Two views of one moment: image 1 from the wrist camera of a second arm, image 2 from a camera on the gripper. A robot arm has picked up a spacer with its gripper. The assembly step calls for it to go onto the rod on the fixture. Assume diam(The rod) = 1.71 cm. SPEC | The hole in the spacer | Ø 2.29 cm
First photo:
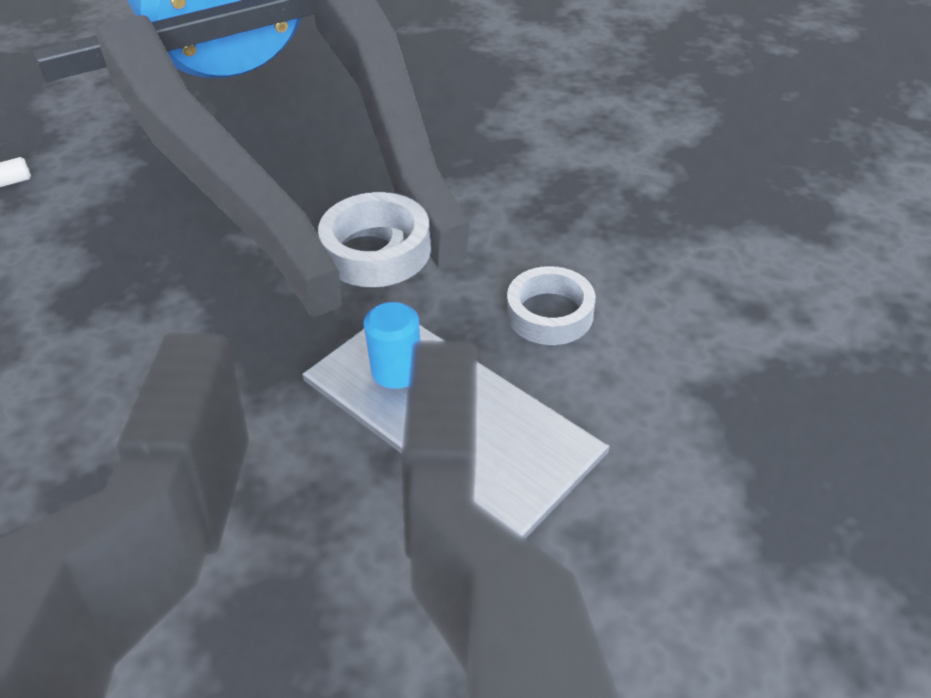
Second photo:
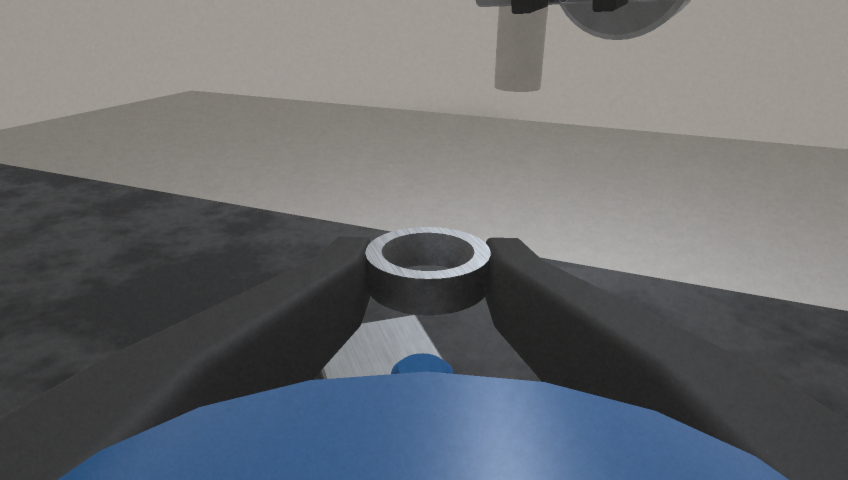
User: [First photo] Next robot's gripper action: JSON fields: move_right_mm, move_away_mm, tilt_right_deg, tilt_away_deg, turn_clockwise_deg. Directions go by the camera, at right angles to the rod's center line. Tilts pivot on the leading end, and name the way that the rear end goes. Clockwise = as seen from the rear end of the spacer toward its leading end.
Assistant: {"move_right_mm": 1.6, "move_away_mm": -0.6, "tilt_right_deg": 0, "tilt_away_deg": 0, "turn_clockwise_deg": 0}
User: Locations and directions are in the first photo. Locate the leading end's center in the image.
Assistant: (377, 251)
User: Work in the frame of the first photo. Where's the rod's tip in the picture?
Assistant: (390, 316)
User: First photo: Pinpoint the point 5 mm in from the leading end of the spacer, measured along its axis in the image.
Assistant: (375, 238)
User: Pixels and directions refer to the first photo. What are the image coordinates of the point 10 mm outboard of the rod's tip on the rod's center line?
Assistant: (387, 292)
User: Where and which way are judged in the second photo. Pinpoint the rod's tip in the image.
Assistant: (422, 366)
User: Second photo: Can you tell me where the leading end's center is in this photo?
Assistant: (427, 284)
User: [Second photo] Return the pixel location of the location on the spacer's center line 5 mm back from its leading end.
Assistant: (427, 267)
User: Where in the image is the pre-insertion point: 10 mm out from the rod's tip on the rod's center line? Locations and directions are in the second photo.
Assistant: (422, 335)
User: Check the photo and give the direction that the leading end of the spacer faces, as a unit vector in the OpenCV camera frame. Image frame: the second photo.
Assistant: [0.00, 0.92, 0.40]
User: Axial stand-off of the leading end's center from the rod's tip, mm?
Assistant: 25.7 mm
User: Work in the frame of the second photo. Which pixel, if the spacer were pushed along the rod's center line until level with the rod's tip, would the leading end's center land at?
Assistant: (427, 369)
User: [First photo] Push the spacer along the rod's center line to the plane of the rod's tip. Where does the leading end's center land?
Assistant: (385, 316)
